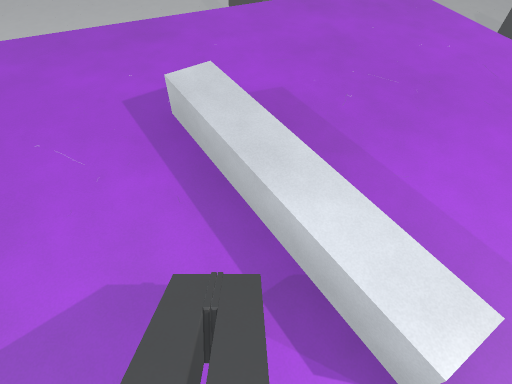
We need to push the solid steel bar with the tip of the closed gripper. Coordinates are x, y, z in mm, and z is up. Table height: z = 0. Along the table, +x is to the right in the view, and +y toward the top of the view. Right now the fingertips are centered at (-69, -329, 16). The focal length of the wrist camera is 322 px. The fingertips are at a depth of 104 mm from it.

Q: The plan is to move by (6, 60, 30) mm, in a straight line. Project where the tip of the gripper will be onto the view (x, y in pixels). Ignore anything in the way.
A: (241, 106)

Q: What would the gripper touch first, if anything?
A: Nothing
